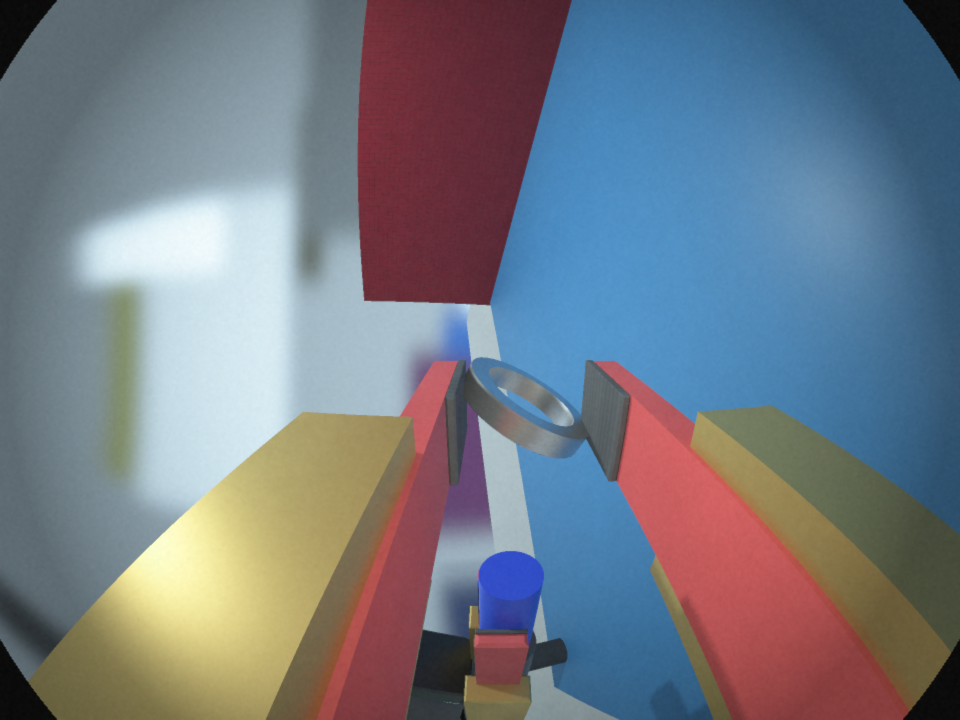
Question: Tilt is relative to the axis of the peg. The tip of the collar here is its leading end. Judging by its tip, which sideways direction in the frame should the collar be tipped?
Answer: Right
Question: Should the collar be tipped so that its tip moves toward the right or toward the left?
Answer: Its tip should move toward the right.
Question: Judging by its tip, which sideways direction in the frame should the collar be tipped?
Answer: Right
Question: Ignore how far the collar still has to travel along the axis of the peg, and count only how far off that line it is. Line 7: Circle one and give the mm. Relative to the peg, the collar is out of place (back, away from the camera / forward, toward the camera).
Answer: Back, away from the camera, 4.3 mm
